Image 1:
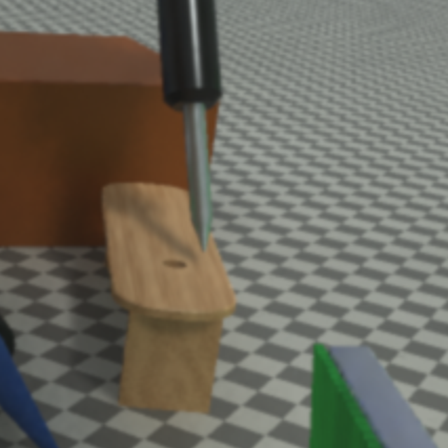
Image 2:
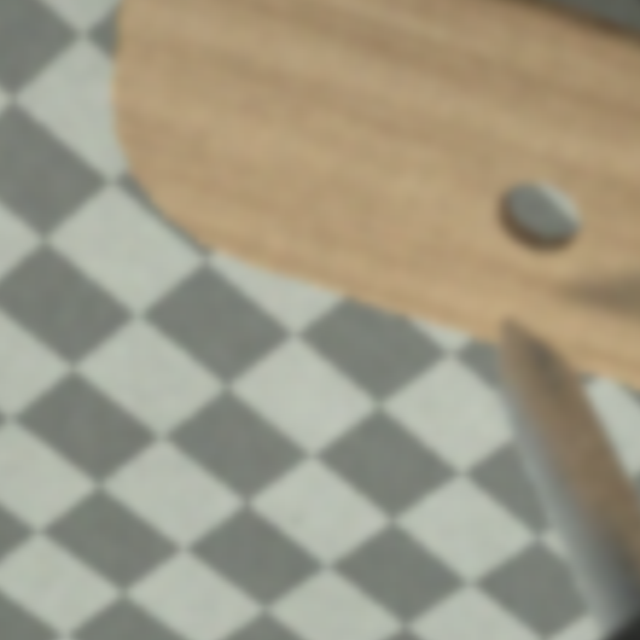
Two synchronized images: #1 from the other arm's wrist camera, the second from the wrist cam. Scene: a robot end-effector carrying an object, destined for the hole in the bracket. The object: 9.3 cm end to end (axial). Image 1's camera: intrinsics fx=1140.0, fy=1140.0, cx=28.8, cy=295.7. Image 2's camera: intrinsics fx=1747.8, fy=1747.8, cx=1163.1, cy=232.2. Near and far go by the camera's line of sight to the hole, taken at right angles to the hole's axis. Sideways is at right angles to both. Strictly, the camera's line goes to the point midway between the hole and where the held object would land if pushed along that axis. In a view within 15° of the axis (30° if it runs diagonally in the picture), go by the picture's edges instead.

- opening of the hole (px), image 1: (174, 263)
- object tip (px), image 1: (204, 251)
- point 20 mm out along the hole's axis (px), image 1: (186, 177)
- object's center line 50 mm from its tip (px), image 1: (188, 39)
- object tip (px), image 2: (507, 320)
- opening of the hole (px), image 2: (539, 218)
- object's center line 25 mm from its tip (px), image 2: (620, 561)
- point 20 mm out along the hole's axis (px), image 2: (420, 400)
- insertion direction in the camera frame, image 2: [0.02, -0.51, 0.86]
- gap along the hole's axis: 3.4 mm
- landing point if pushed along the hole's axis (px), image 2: (524, 292)
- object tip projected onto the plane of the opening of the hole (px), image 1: (201, 266)
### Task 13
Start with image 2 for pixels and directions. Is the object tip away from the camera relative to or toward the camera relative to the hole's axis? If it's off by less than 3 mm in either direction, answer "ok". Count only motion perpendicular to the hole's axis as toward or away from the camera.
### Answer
away
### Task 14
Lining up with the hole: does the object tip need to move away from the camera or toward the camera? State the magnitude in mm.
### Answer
toward, 5.9 mm
